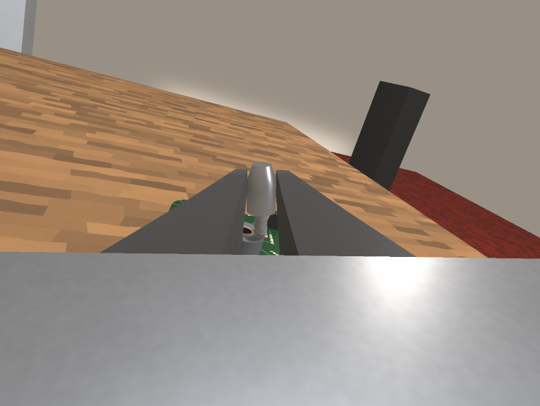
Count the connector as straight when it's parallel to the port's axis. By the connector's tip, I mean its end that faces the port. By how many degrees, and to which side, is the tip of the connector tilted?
15° to the right
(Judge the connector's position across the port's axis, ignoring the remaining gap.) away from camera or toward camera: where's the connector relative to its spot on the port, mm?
toward camera, 2.2 mm
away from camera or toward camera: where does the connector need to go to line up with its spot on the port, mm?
away from camera, 2.2 mm
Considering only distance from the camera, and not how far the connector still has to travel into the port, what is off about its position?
It is too close to the camera
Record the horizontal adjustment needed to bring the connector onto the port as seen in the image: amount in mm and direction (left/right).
7.0 mm left
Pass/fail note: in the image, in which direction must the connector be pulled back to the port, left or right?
Left
